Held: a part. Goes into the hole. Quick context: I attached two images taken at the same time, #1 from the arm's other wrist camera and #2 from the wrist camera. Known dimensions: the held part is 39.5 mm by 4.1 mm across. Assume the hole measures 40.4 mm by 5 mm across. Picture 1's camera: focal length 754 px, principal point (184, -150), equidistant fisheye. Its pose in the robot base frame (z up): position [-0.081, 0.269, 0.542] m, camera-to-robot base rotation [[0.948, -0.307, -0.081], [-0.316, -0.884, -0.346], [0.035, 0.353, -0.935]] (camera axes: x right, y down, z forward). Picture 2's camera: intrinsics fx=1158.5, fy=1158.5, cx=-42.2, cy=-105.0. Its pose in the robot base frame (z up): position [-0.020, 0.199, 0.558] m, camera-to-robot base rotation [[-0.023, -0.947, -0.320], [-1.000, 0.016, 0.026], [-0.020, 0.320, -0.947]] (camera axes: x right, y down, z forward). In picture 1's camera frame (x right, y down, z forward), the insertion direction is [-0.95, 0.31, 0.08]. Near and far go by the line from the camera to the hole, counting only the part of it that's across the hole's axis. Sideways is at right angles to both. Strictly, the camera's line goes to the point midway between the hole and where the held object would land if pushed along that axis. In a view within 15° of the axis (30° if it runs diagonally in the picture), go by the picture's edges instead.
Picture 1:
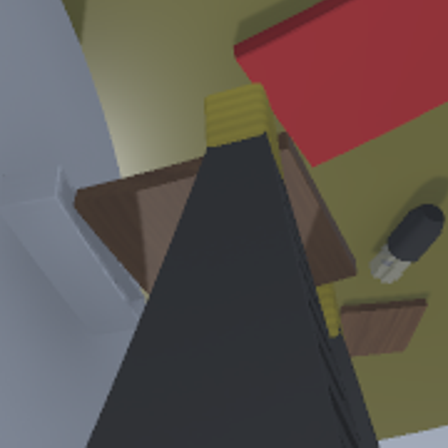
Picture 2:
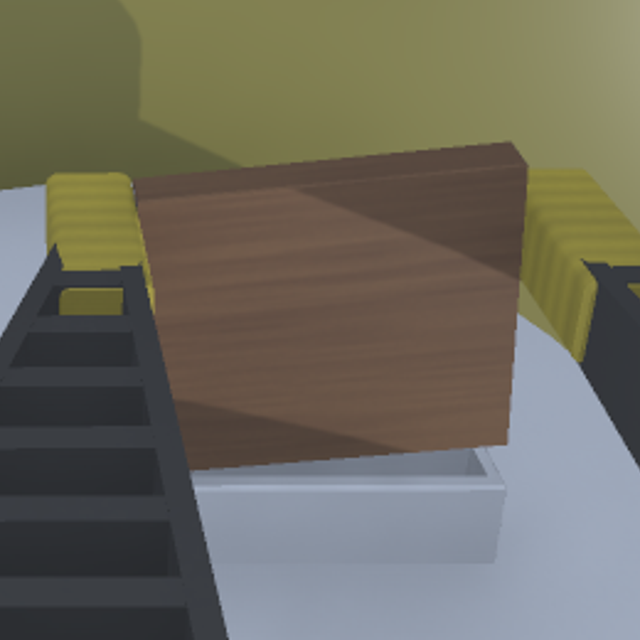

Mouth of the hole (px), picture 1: (105, 253)
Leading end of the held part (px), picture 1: (125, 260)
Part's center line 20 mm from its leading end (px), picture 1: (224, 238)
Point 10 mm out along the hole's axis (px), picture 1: (155, 243)
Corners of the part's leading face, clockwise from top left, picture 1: (75, 189), (170, 303), (169, 319), (72, 206)
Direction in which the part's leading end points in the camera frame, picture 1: [-0.91, 0.37, 0.19]
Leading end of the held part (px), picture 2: (327, 445)
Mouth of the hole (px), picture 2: (307, 459)
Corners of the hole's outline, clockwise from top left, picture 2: (135, 444), (470, 442), (487, 475), (140, 476)
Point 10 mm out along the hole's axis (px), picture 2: (314, 391)
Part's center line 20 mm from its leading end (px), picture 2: (326, 314)
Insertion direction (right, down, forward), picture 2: [0.02, 0.95, 0.32]
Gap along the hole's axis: 3.5 mm
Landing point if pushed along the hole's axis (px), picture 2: (325, 469)
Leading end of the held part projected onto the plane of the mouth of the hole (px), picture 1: (108, 264)
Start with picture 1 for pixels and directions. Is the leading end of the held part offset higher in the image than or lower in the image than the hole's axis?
Lower
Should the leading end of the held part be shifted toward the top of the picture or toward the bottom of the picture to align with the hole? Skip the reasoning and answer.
Up
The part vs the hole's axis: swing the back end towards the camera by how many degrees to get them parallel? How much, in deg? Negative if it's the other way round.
-8
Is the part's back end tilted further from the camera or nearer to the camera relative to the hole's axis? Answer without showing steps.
Nearer
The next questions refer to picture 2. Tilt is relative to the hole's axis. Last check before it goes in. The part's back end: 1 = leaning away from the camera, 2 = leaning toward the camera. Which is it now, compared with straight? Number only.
2
